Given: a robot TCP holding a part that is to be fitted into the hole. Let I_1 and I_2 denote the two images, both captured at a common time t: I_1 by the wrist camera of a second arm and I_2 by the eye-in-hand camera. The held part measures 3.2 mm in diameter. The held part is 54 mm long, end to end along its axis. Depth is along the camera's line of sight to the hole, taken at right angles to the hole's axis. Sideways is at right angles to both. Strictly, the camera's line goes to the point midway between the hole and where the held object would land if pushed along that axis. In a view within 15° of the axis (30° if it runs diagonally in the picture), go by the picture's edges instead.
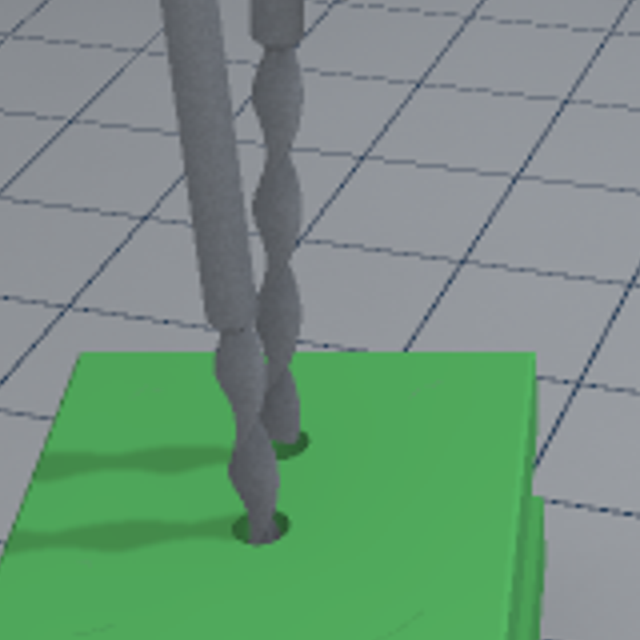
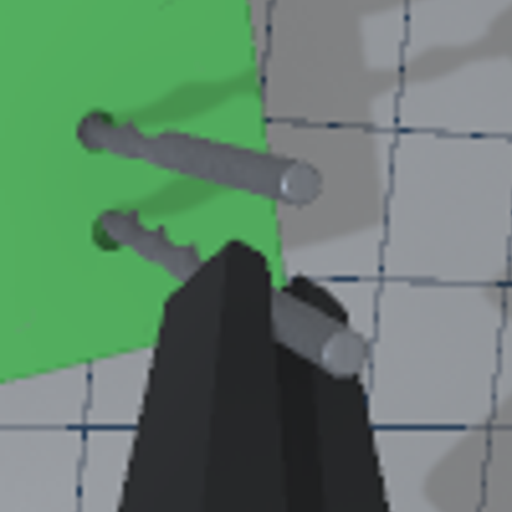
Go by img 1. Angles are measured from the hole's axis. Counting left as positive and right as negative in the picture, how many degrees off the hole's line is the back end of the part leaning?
-5.9°
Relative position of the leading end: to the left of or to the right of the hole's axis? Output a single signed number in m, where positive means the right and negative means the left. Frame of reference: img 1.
-0.0003
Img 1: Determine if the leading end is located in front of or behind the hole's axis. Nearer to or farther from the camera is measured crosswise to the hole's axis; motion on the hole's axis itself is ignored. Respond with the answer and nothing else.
In front
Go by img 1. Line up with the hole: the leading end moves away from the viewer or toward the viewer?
Away
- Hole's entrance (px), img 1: (281, 443)
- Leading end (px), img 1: (276, 433)
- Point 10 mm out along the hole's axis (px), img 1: (266, 321)
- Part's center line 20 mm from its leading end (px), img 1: (277, 176)
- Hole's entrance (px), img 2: (111, 230)
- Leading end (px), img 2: (116, 220)
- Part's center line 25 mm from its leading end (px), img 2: (206, 273)
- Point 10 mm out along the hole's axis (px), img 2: (155, 247)
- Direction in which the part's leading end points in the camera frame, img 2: [-0.34, -0.09, 0.93]
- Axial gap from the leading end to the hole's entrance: 0.0017 m
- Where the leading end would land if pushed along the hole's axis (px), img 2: (109, 217)
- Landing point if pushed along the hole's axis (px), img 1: (279, 454)
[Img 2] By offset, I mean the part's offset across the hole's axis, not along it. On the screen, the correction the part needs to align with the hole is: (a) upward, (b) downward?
(b) downward
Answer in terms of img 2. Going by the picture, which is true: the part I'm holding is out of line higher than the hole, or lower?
higher
